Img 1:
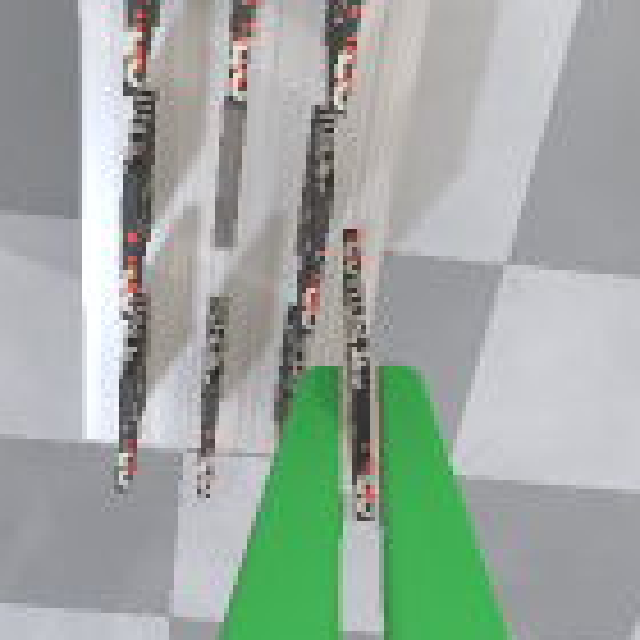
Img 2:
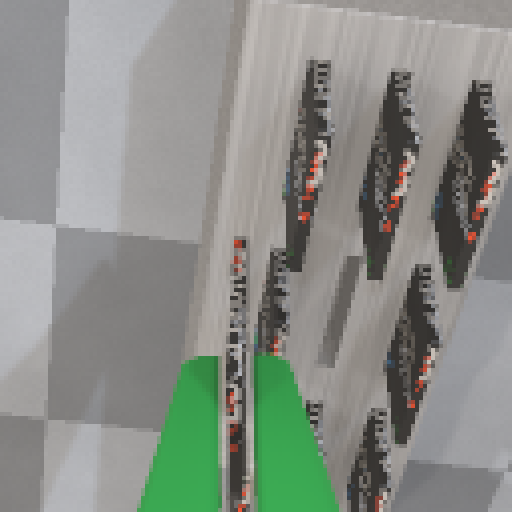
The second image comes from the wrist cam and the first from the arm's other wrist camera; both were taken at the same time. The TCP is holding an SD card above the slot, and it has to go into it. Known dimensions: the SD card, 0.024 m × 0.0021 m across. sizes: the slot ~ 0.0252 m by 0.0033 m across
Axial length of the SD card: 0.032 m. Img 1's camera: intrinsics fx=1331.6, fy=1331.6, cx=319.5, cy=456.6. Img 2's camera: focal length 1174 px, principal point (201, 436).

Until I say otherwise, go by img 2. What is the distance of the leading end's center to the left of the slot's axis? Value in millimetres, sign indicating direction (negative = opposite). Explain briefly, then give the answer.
Leading end at (241, 298), slot at (338, 313)
Gap along the axis ≈ 11.9 mm
Pushed straight in, it lands at (242, 254)
Its miss has a component of 94.2 px to the left
Scale that way ≈ 5.85 px/mm
Offset = 94.2 / 5.85 = 16.1 mm
So: 16.1
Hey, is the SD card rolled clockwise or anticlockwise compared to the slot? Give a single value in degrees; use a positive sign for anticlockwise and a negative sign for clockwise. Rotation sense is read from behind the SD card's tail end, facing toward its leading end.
9
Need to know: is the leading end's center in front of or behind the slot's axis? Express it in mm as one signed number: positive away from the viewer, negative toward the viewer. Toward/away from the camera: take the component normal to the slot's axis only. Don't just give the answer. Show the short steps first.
Img 2: leading end at (241, 298), slot at (338, 313)
Img 1: leading end at (351, 298), slot at (229, 176)
Let g be the gap along the axis, d the offset away from img 2's camera, and s the offset to the right in img 2
s ≈ -16.1 mm
In img 2 it looks -4.0 mm out along the axis: 0.63 g + 0.77 d + 0.05 s = -4.0
In img 1 it looks 15.3 mm out along the axis: 0.55 g - 0.82 d + 0.16 s = 15.3
Solving: g = 11.9 mm, d = -13.8 mm
So: -13.8
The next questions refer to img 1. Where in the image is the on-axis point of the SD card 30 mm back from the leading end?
(362, 446)
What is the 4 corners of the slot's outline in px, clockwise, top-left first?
(223, 95), (247, 98), (234, 250), (212, 247)
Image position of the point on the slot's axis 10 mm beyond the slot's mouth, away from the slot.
(225, 217)
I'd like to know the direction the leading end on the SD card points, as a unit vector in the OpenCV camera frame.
[-0.03, -0.71, 0.71]
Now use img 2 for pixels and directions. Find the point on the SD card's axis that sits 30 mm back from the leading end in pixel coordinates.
(235, 428)
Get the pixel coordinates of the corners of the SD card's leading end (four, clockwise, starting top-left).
(234, 236), (248, 236), (248, 354), (235, 354)
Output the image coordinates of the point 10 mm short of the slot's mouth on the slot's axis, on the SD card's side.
(341, 351)
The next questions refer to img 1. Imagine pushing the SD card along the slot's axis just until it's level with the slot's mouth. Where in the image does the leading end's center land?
(349, 248)
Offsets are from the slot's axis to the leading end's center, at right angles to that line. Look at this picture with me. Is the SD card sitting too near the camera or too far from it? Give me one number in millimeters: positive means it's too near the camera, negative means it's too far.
-12.0 mm
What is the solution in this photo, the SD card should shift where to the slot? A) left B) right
A
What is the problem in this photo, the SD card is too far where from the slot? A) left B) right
B
